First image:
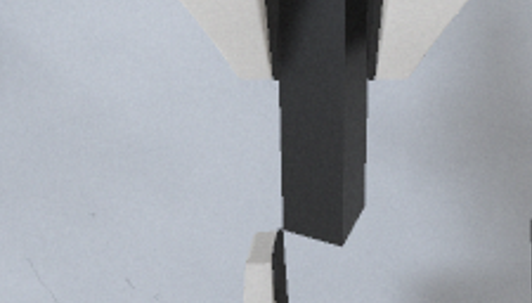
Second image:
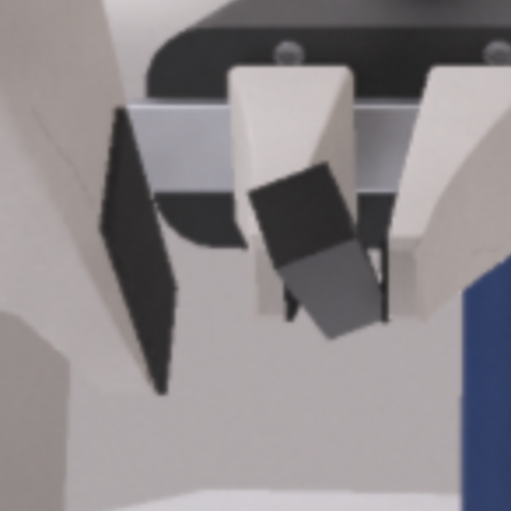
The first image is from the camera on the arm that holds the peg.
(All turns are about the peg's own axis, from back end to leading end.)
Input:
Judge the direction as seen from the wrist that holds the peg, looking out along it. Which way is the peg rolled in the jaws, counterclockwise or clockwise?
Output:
clockwise
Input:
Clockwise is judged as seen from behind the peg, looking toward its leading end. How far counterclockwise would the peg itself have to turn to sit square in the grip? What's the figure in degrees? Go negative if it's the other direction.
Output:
+22
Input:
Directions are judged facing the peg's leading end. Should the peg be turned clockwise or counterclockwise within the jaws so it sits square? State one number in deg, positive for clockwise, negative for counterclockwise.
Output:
+22
